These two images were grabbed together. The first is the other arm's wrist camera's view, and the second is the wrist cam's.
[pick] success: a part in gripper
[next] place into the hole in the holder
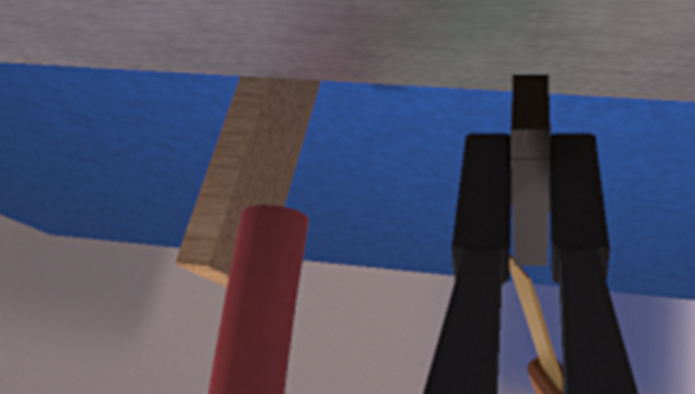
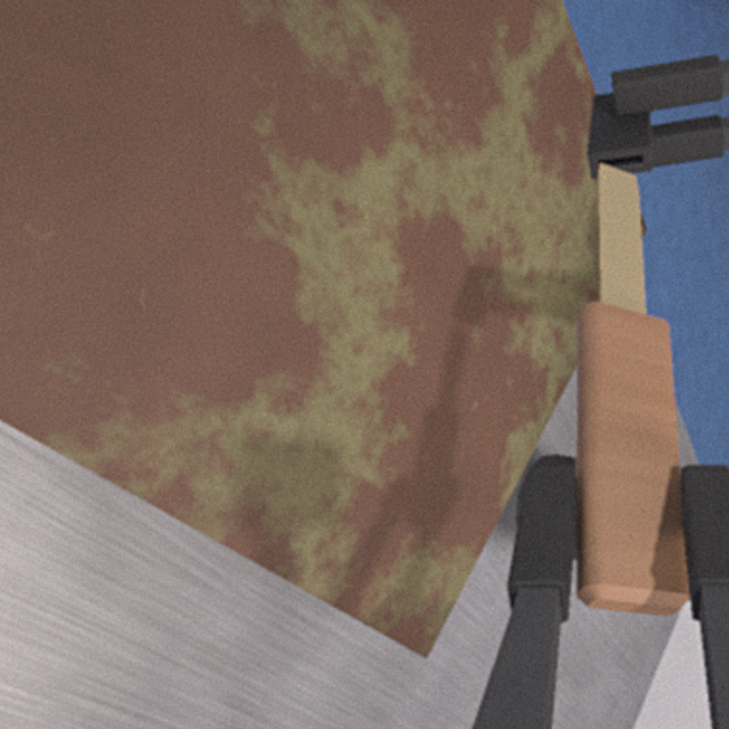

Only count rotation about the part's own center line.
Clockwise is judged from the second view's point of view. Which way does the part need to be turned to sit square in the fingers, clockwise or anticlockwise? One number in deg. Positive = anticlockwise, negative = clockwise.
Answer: 24

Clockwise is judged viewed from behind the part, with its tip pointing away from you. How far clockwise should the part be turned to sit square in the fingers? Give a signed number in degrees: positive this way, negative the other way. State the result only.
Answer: -24

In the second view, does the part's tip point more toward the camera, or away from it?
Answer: away
